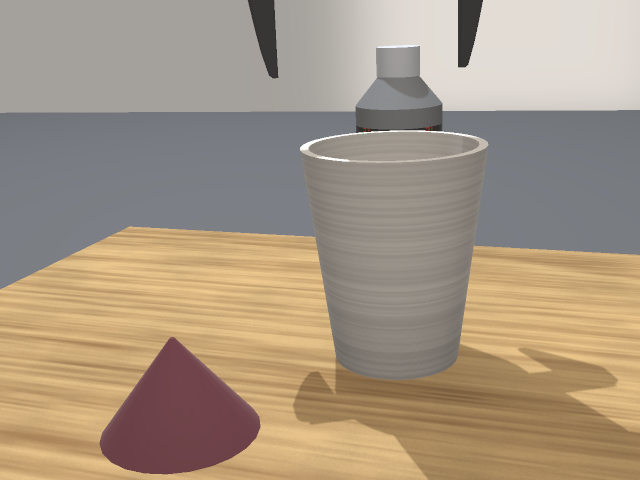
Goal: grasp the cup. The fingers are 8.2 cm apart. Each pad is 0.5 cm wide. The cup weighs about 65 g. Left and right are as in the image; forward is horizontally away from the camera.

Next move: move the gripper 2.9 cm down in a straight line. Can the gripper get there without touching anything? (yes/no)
yes
